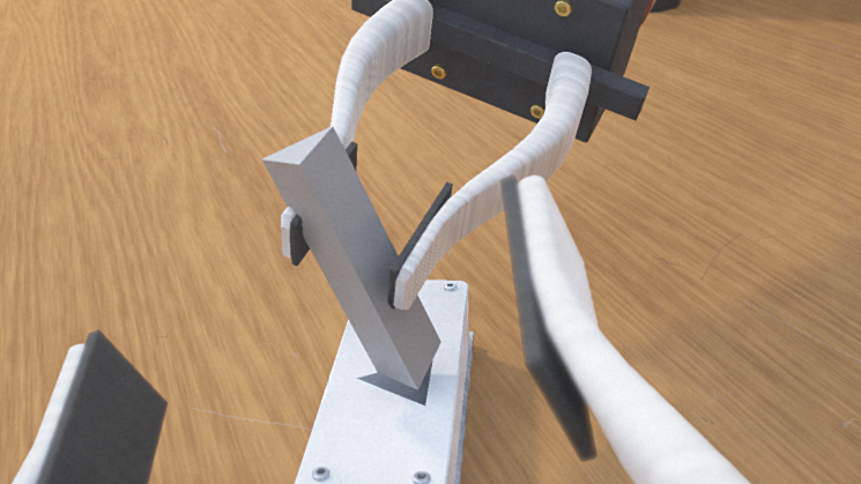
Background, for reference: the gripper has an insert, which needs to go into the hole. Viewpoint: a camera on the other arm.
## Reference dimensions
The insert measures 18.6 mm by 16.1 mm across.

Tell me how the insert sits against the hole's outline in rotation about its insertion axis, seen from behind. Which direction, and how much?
Clockwise, 15 degrees
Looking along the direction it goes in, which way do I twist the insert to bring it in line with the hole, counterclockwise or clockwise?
Twist it 15° counterclockwise.
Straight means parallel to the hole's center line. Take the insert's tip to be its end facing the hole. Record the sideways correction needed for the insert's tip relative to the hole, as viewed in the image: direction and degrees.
Left, 22°
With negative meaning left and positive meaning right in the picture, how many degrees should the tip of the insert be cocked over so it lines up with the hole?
-22°
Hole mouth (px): (404, 379)
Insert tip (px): (412, 367)
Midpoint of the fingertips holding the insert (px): (341, 268)
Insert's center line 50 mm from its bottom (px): (326, 204)
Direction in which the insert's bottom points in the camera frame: [0.40, 0.83, 0.38]
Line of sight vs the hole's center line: 56°
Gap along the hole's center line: 4 mm
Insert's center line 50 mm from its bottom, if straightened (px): (405, 186)
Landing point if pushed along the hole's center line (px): (412, 380)
